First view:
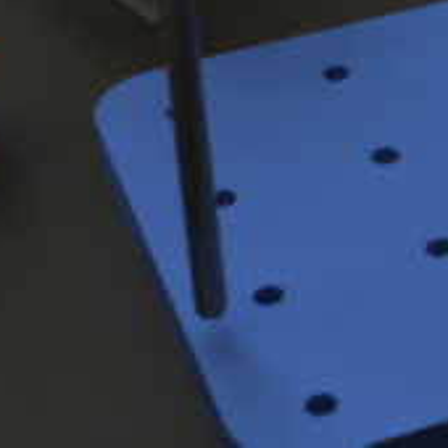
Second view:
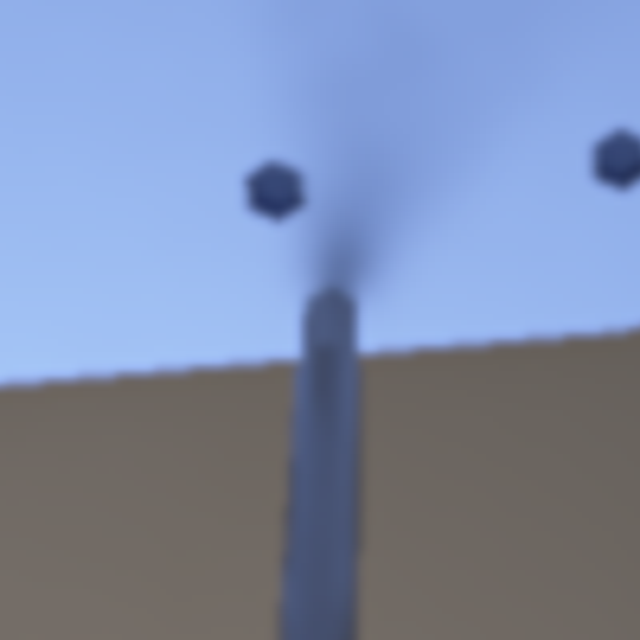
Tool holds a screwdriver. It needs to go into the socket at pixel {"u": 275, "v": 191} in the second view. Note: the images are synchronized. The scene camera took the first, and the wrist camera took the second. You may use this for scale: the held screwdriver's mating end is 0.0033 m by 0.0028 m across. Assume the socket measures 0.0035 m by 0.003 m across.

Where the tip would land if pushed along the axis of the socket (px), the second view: x=332, y=303

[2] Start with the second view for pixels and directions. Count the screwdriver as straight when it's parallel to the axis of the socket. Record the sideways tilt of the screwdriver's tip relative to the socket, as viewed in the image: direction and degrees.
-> Left, 2°

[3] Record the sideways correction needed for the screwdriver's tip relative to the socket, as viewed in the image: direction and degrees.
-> Right, 2°

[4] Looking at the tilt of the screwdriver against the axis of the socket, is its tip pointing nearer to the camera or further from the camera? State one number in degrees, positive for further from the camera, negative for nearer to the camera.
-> -1
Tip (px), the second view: x=330, y=314
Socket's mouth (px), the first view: x=268, y=295
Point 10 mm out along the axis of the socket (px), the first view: x=261, y=215
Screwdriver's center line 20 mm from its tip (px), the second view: x=325, y=443
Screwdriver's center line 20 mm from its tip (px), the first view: x=192, y=148

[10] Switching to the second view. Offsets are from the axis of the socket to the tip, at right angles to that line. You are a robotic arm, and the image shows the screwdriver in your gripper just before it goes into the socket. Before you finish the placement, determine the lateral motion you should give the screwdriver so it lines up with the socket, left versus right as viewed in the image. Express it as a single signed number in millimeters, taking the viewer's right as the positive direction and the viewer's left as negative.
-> -4 mm

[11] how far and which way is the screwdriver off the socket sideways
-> 4 mm right

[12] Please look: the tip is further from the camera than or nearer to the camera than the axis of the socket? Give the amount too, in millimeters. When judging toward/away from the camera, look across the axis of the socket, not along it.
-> 5 mm further
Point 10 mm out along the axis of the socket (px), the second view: x=264, y=242
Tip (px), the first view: x=211, y=311
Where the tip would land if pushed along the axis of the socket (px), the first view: x=213, y=326
